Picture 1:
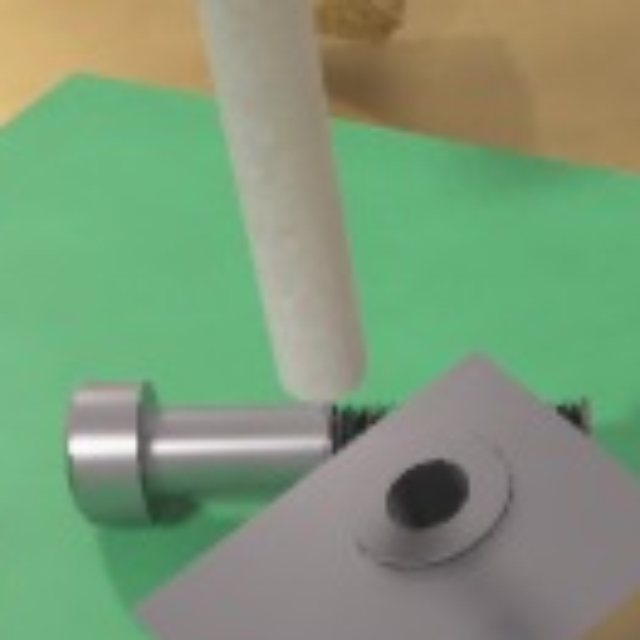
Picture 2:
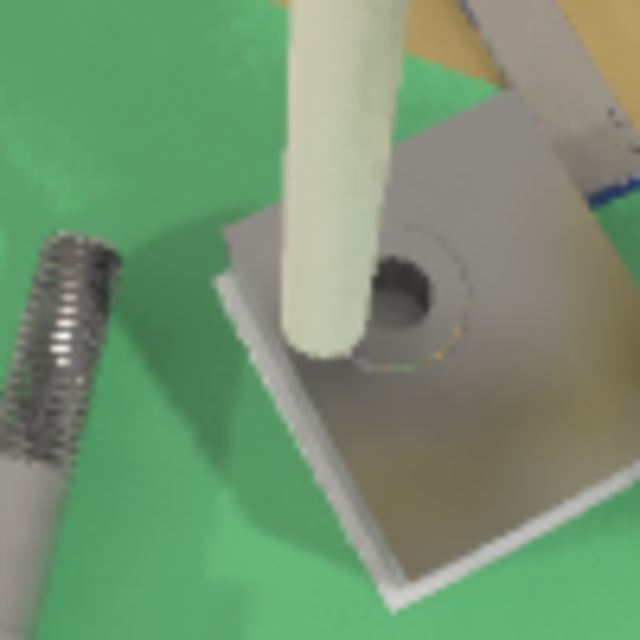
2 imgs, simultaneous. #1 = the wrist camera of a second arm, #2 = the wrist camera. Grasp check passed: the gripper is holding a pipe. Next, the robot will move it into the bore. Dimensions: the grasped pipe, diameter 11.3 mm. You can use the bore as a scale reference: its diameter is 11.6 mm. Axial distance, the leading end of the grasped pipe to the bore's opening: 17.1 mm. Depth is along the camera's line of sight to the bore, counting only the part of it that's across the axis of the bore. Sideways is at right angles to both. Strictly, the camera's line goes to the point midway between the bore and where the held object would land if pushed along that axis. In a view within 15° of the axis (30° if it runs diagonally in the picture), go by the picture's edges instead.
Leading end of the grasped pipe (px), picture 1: (323, 369)
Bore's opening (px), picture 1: (427, 494)
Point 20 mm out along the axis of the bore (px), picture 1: (375, 390)
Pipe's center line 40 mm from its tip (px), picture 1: (272, 100)
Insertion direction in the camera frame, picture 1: [0.26, 0.54, 0.80]
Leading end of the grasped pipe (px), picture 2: (323, 319)
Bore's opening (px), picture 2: (392, 295)
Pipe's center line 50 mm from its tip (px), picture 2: (339, 129)
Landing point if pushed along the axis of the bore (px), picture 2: (323, 341)
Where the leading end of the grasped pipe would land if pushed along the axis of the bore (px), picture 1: (369, 456)
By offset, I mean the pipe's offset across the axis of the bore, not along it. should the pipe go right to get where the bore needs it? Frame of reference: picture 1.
yes
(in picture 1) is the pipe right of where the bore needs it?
no
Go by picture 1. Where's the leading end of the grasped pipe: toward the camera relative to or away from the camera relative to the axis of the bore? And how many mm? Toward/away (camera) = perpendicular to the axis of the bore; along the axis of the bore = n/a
Away, 11 mm
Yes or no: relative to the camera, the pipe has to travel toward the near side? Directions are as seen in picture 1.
Yes
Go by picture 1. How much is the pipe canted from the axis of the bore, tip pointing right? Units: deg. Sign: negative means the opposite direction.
-12
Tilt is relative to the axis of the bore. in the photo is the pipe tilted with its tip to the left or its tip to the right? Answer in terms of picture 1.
left
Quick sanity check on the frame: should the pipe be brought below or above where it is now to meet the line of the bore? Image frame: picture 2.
Above
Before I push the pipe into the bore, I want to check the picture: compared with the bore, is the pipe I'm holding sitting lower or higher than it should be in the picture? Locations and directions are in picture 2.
lower
